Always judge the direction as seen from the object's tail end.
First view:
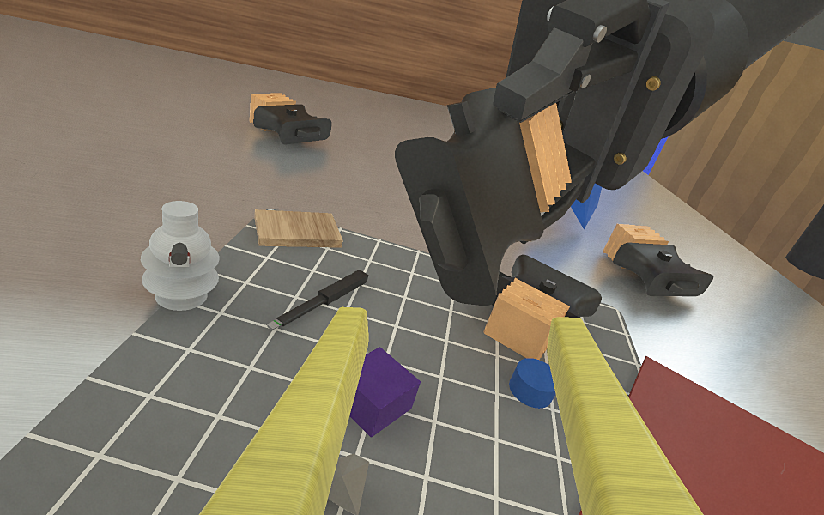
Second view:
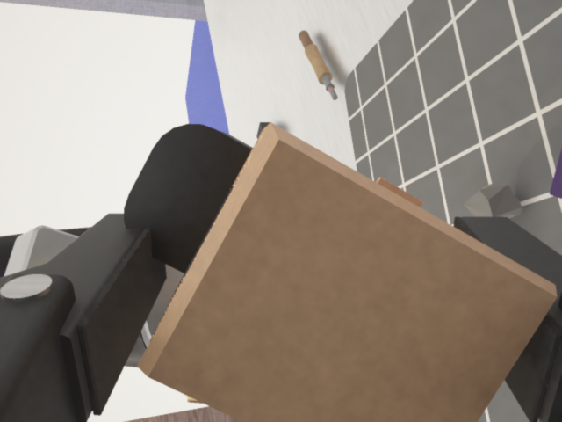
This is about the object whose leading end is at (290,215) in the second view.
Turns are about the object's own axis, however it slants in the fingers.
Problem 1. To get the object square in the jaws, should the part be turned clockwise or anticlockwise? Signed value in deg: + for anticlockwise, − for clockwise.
29
